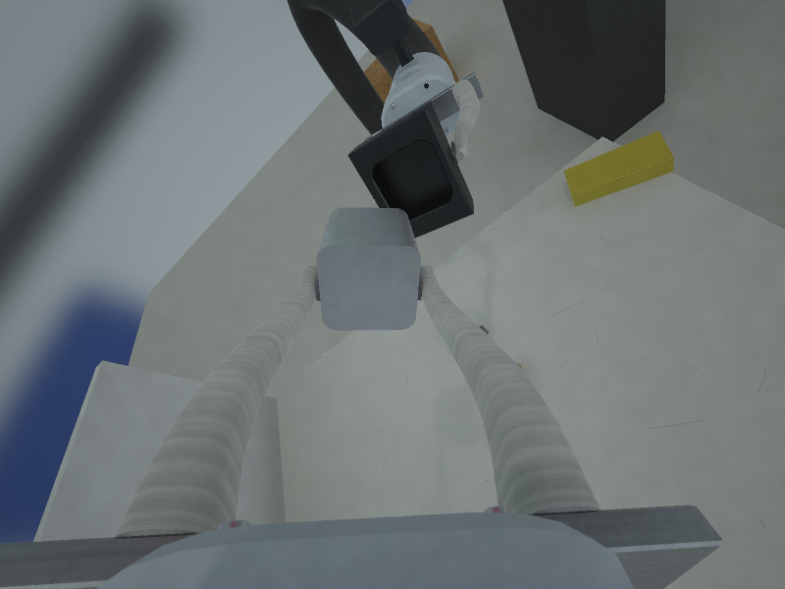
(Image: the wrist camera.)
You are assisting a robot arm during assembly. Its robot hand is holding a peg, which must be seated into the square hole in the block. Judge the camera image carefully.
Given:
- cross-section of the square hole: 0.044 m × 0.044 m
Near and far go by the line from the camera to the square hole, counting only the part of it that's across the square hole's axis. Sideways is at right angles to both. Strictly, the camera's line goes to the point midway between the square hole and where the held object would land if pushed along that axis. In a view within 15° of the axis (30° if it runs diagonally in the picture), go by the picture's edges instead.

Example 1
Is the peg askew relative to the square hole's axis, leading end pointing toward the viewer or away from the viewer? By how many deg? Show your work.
Leading end at (369, 245)
30 mm back along its center line: (369, 272)
If it were straight, that would be at (353, 278)
The difference has a component of 10.4 px toward the viewer
At about 1.73 px/mm, that's 10.4 / 1.73 = 6.0 mm
Its back end leans asin(6.0 / 30) = 12° that way, so its leading end points away from the viewer
Answer: 12° away
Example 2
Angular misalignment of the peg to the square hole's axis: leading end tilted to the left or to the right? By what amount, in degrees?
11° left
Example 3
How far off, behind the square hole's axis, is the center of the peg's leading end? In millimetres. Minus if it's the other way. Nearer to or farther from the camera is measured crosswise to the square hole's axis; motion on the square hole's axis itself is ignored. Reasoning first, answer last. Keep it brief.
Leading end at (369, 245), square hole at (412, 184)
Gap along the axis ≈ 67.0 mm
Pushed straight in, it lands at (392, 196)
Its miss has a component of 18.6 px away from the viewer
Scale that way ≈ 1.44 px/mm
Offset = 18.6 / 1.44 = 12.9 mm
Answer: +12.9
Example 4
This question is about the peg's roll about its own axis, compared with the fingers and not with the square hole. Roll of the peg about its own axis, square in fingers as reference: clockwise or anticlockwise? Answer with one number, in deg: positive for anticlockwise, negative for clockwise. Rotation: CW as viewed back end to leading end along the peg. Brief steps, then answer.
Across its leading end, its midline runs from (330, 245) to (406, 245)
Square in the fingers, that would run from (330, 245) to (406, 245)
So it's rolled about 0°
Answer: 0
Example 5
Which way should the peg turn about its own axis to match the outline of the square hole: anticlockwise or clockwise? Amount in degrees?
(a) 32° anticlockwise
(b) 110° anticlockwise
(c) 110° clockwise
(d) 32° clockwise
a
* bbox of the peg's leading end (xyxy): [328, 207, 409, 278]
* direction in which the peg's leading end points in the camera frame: [-0.06, -0.53, 0.84]
